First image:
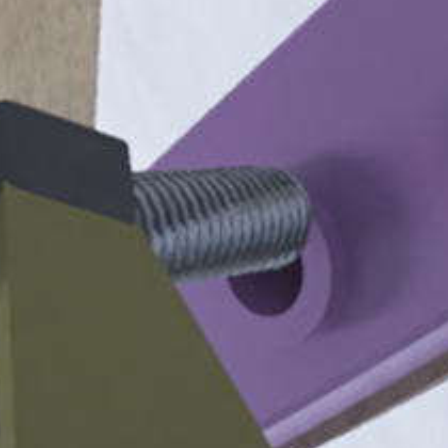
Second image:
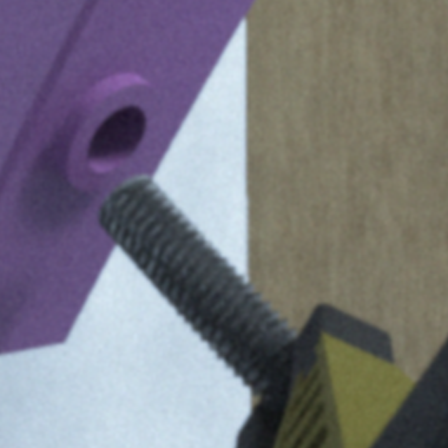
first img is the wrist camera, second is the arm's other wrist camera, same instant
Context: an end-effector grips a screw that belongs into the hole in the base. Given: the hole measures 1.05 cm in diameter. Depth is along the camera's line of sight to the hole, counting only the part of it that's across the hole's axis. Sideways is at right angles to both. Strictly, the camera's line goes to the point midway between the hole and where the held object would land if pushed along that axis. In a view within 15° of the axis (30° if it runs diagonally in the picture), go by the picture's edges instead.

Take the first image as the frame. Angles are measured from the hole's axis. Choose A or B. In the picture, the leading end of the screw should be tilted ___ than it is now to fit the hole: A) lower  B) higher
B
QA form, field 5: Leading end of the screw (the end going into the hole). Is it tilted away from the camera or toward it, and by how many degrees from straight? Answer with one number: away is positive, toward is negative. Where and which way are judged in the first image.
7°
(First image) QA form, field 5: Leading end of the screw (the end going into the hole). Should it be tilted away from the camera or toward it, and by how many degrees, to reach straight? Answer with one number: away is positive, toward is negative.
-7°
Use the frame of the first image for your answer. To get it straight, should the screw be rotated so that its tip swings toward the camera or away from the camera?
Toward the camera
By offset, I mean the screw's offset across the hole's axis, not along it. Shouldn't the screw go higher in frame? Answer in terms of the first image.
No
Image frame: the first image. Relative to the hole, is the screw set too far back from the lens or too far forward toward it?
Too far forward toward the lens, 6 mm.
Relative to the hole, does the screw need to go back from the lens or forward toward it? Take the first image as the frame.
Back from the lens, 6 mm.
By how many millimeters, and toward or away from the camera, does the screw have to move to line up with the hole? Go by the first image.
6 mm away from the camera.
